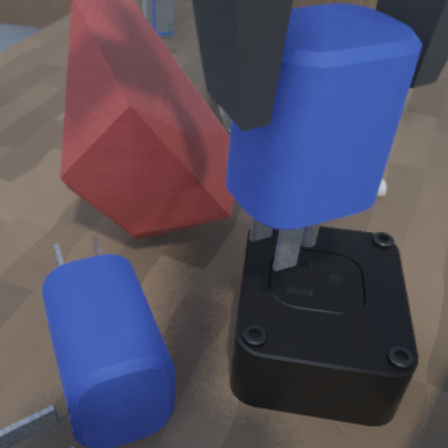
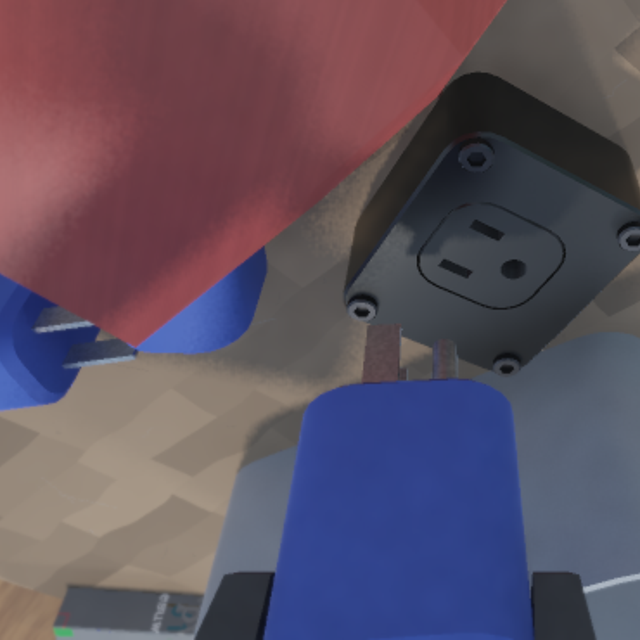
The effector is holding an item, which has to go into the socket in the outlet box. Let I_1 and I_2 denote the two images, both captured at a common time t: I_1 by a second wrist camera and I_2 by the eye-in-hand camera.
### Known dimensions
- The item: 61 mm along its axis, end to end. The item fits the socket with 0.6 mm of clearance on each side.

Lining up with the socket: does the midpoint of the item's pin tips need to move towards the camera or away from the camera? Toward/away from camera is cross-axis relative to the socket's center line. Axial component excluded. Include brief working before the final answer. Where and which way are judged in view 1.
View 1: tip at (288, 248), socket at (316, 279)
View 2: tip at (414, 346), socket at (491, 259)
Let g be the gap along the axis, d the offset away from view 1's camera, and s the offset to the right in view 1
s ≈ -9.7 mm
In view 1 it looks 6.4 mm out along the axis: 0.73 g + 0.69 d + 0.03 s = 6.4
In view 2 it looks 16.4 mm out along the axis: 0.67 g - 0.55 d + 0.5 s = 16.4
Solving: g = 21.2 mm, d = -12.8 mm
=> Away
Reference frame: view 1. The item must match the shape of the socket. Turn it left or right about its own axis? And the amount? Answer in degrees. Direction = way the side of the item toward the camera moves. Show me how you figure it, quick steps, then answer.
Across its tip, its midline runs from (262, 255) to (313, 241)
Matched to the socket, that would run from (258, 243) to (318, 252)
So it's rolled about 33° right
=> Left, 33°
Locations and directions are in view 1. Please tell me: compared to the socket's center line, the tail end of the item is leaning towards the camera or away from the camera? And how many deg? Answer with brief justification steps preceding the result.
If it were straight, the item would be seen about 49° from end-on
It's seen about 50° from end-on
Its tail end leans 50 - 49 = 1° away from the camera, so its tip points towards the camera
=> Away, 1°
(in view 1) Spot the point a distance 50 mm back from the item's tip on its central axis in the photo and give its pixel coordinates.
(321, 76)
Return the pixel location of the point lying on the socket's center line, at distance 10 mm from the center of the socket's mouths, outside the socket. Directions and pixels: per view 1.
(322, 255)
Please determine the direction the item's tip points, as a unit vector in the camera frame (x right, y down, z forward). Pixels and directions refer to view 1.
[-0.03, 0.79, 0.61]
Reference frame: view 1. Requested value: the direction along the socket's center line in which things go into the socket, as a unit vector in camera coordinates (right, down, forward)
[-0.01, 0.77, 0.63]
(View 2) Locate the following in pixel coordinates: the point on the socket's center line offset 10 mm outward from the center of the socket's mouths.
(492, 291)
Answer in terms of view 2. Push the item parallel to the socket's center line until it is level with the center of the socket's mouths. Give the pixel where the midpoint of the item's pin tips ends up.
(419, 272)
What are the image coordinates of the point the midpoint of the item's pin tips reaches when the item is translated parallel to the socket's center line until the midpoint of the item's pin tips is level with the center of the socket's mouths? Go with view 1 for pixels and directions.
(278, 300)
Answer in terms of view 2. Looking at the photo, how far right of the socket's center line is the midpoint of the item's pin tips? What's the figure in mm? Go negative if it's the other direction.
-15.5
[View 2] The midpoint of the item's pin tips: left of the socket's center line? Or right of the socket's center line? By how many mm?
Left, 15.5 mm
